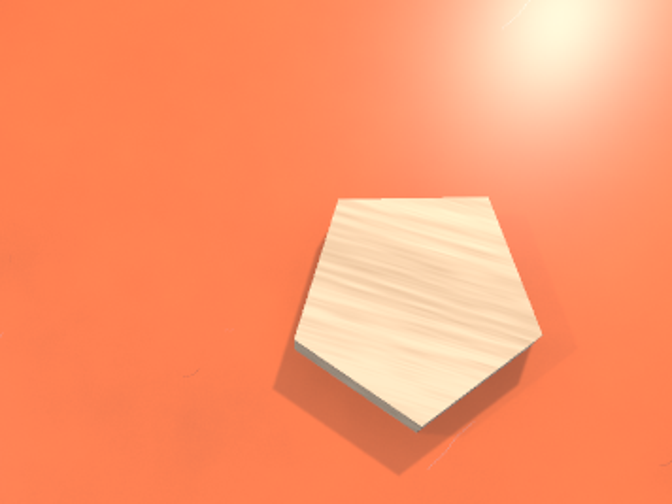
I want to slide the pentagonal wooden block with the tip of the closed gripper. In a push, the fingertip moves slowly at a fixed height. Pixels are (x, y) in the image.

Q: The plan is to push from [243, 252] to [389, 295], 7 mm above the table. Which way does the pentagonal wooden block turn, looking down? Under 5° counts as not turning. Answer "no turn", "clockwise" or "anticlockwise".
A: no turn
